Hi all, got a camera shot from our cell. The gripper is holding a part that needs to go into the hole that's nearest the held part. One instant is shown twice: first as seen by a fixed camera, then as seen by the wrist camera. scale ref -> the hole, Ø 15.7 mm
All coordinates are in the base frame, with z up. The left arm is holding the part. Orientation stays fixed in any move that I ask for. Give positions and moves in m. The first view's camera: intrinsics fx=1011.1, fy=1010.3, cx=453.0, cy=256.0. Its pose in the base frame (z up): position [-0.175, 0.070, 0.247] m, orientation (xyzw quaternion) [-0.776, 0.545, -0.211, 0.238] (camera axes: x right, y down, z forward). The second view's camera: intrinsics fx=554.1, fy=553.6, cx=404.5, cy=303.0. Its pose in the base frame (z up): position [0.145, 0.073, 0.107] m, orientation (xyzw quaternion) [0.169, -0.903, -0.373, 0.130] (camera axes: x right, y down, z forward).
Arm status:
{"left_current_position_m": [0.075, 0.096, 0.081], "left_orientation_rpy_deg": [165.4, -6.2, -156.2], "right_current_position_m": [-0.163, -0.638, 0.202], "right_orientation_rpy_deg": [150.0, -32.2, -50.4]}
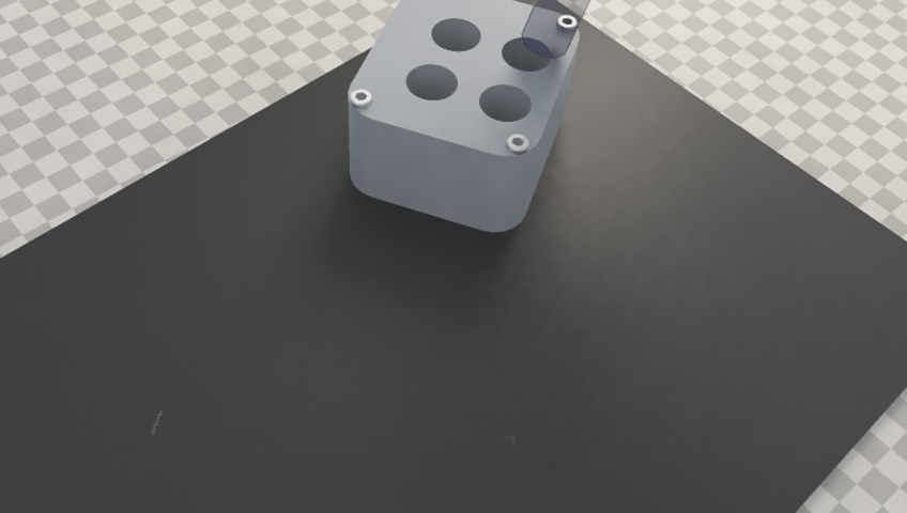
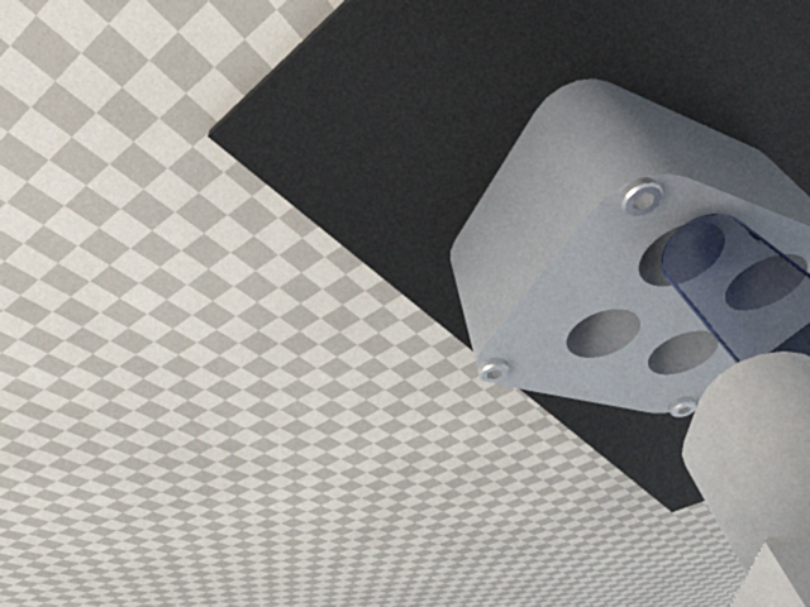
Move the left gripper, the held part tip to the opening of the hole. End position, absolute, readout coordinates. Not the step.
[0.074, 0.100, 0.077]
